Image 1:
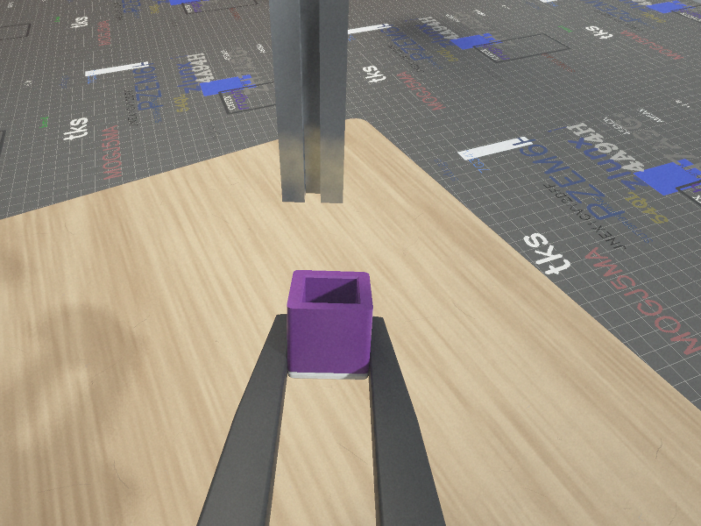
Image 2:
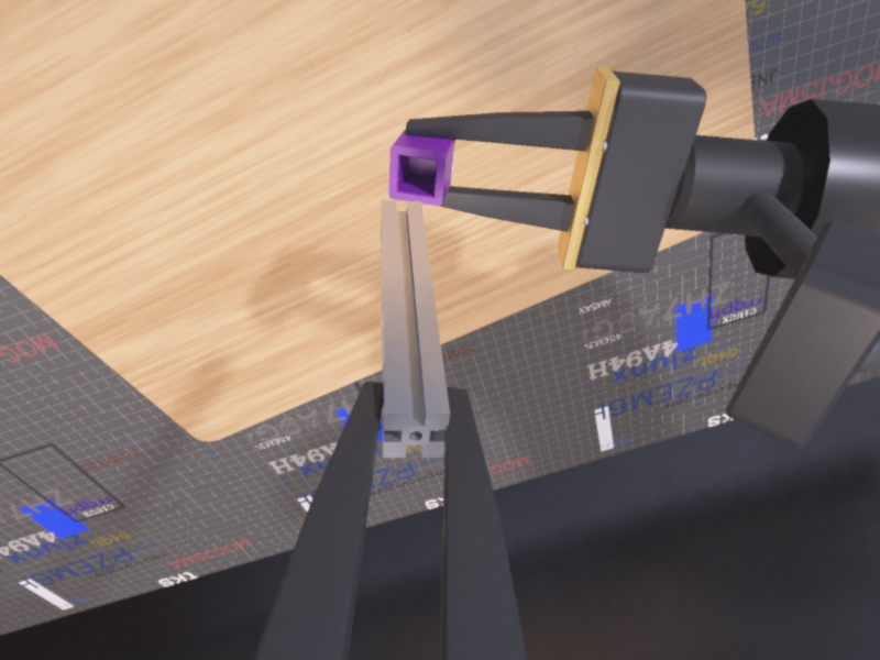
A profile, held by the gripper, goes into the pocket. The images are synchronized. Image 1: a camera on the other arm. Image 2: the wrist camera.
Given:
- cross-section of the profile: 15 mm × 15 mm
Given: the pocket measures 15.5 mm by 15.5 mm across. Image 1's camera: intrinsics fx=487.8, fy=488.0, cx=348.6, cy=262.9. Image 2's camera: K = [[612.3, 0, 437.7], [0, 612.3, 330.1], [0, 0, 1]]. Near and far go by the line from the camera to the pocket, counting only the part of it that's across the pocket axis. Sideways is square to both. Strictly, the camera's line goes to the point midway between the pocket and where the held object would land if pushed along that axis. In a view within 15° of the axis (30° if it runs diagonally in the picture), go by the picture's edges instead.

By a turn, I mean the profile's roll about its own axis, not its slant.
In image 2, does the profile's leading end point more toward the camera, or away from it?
away
